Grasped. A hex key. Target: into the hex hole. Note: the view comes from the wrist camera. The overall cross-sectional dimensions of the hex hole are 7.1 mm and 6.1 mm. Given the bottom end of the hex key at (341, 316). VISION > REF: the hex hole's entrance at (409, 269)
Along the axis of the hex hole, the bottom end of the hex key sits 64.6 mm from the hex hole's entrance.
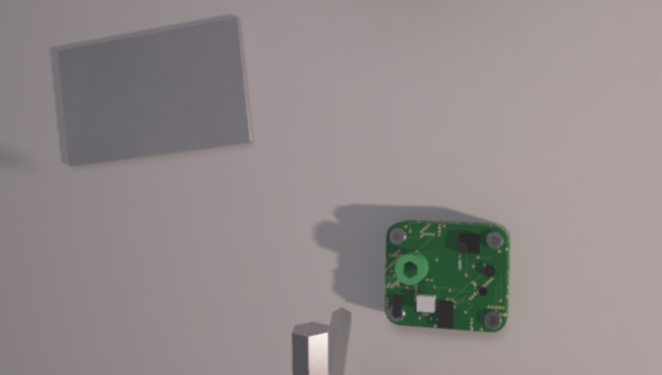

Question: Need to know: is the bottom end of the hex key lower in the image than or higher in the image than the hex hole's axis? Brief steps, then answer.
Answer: Tip at (341, 316), hex hole at (409, 269)
Gap along the axis ≈ 64.6 mm
Pushed straight in, it lands at (392, 278)
Its miss has a component of 9.4 px toward the bottom of the picture
Scale that way ≈ 2.52 px/mm
Offset = 9.4 / 2.52 = 3.7 mm
Final answer: Lower

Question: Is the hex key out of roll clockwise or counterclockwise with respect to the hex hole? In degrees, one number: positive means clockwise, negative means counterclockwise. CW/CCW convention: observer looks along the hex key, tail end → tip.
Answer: 0

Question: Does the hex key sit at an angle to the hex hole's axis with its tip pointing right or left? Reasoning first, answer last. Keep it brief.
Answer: Tip at (341, 316)
30 mm back along its center line: (334, 360)
If it were straight, that would be at (303, 345)
The difference has a component of 29.2 px right
At about 3.84 px/mm, that's 29.2 / 3.84 = 7.6 mm
Its tail end leans asin(7.6 / 30) = 15° that way, so its tip points left
Final answer: Left

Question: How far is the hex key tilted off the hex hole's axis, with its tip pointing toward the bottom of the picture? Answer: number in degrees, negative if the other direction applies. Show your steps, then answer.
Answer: Tip at (341, 316)
30 mm back along its center line: (334, 360)
If it were straight, that would be at (303, 345)
The difference has a component of 14.6 px toward the bottom of the picture
At about 4.04 px/mm, that's 14.6 / 4.04 = 3.6 mm
Its tail end leans asin(3.6 / 30) = 7° that way, so its tip points toward the top of the picture
Final answer: -7
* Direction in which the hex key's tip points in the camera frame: [-0.03, -0.13, 0.99]
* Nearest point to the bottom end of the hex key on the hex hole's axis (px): (364, 305)
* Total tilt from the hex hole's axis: 16°
